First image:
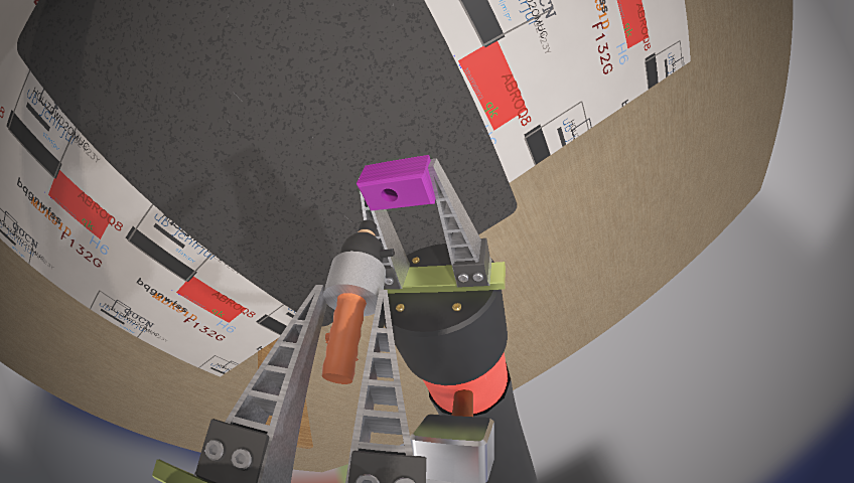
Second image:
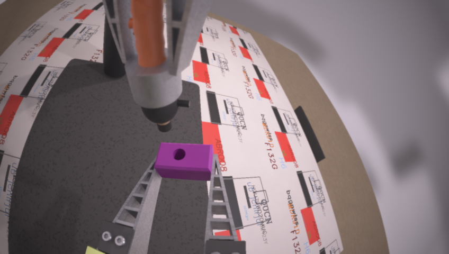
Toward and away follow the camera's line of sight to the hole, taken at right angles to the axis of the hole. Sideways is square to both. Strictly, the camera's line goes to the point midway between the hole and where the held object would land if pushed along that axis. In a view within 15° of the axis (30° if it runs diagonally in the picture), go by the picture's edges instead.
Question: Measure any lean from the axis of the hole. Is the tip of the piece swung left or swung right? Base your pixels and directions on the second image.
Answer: It's swung left.
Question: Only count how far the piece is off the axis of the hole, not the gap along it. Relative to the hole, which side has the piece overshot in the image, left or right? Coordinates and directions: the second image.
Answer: Left
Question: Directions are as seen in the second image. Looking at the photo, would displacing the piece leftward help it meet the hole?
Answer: No
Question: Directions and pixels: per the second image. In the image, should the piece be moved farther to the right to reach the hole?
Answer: Yes
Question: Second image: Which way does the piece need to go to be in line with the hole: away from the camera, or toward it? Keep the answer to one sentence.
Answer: It needs to go toward the camera.
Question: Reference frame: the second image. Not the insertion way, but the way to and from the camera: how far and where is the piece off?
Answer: 3.7 mm too far from the camera
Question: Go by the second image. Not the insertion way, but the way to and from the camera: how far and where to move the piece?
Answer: 3.7 mm closer to the camera
